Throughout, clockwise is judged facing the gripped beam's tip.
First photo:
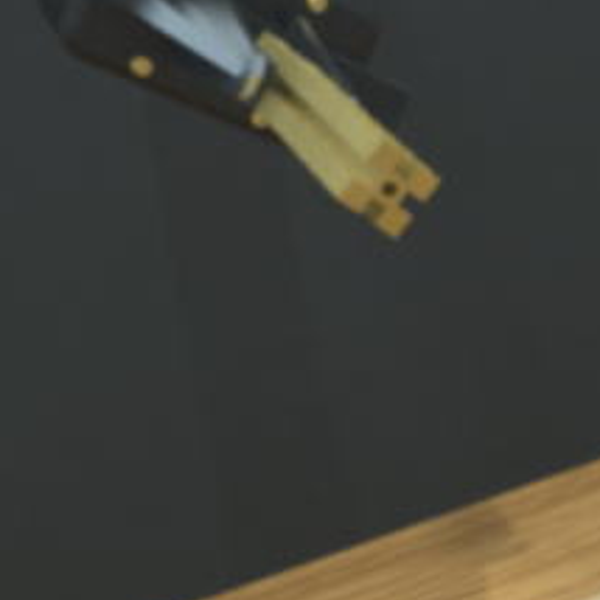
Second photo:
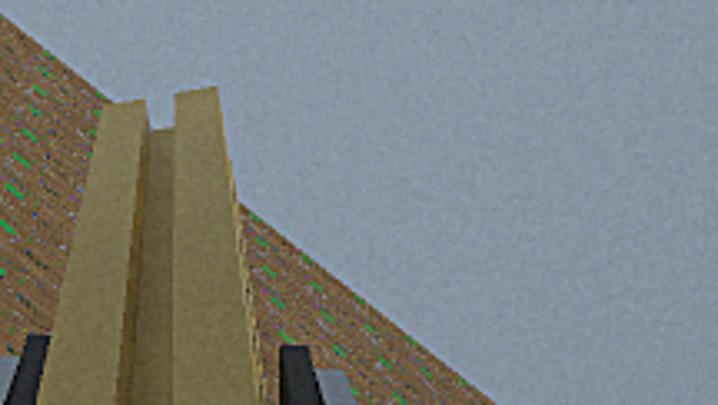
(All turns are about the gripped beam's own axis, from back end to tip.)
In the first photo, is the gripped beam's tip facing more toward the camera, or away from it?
Toward

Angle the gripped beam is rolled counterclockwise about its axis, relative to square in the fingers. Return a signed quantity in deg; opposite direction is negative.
-12
